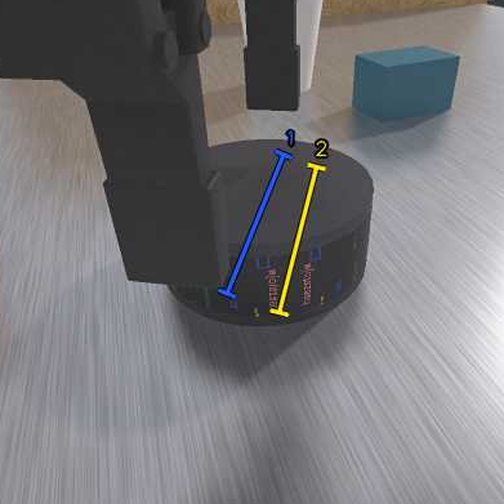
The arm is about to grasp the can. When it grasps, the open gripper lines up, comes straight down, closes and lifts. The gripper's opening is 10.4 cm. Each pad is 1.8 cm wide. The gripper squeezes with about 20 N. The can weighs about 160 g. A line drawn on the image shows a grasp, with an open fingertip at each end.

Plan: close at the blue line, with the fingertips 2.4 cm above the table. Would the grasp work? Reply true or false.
true
